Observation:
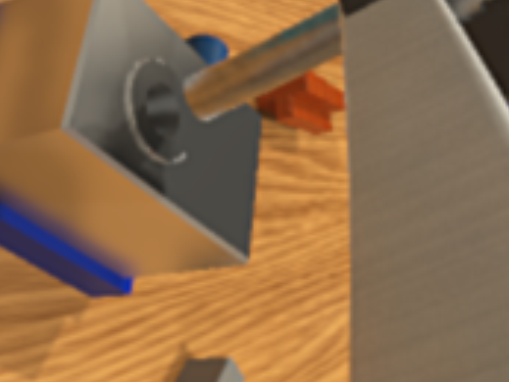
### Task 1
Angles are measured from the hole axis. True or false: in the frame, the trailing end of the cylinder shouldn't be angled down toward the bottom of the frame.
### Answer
False
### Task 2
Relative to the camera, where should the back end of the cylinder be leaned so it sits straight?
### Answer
Toward the camera
